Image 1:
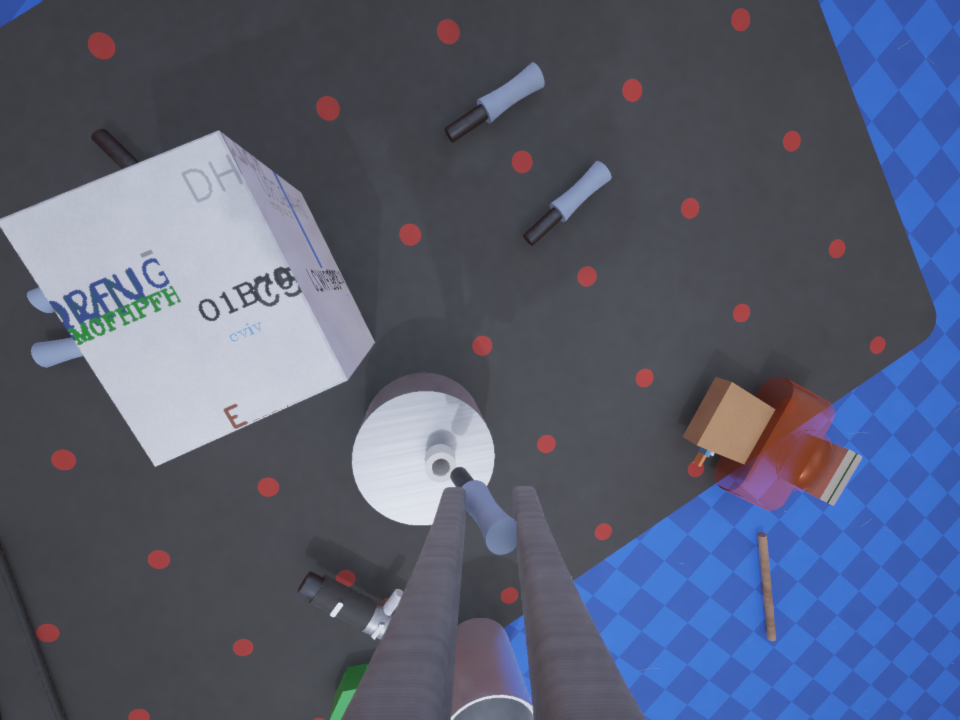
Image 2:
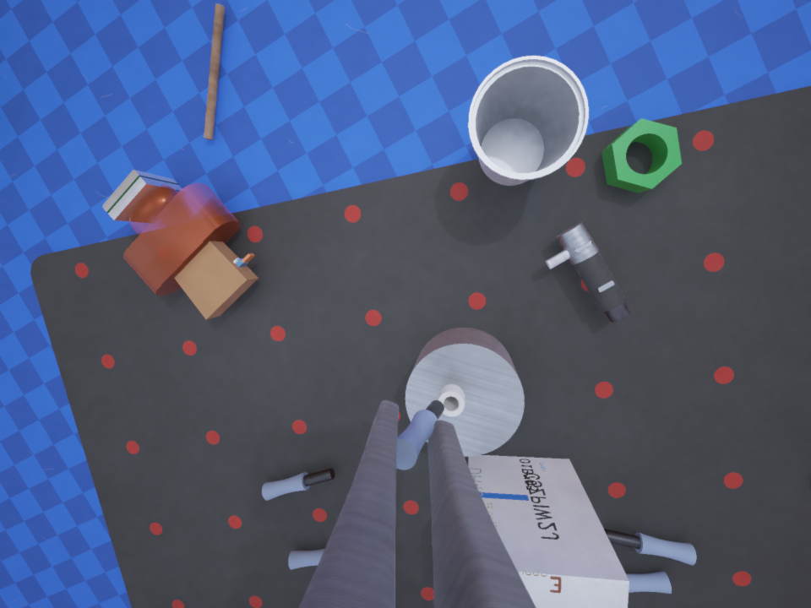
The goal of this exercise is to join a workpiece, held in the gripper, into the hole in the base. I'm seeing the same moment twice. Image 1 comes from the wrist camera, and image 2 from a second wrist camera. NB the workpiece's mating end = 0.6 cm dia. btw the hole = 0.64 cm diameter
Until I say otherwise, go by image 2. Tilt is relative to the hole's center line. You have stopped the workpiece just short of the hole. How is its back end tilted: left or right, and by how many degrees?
Left, 11°
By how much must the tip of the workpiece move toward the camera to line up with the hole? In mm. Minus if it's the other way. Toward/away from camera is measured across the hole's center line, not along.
-1
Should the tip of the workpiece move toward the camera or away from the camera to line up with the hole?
Away
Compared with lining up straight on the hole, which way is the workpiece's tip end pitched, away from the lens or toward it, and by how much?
Away from the lens, 2°
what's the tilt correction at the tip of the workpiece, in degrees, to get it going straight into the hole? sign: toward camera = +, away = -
+2°
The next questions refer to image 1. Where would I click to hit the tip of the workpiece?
(458, 474)
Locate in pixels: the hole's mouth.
(441, 467)
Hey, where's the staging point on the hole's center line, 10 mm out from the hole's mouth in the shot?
(442, 479)
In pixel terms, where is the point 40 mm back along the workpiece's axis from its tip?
(501, 532)
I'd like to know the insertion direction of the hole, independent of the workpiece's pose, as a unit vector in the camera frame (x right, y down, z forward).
[-0.15, -0.17, 0.97]
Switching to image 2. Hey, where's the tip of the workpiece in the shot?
(437, 407)
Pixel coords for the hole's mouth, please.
(451, 404)
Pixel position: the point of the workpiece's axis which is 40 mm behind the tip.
(403, 451)
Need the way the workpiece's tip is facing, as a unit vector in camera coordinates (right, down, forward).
[0.31, -0.09, 0.95]
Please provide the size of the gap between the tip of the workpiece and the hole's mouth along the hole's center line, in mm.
8 mm
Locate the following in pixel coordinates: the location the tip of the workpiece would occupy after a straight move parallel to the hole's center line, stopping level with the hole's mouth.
(438, 399)
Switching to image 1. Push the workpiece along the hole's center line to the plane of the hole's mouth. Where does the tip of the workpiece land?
(456, 465)
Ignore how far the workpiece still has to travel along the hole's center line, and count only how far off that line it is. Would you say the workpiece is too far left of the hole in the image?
No
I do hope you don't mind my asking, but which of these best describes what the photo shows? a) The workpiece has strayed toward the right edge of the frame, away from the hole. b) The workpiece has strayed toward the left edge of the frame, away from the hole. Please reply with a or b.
a
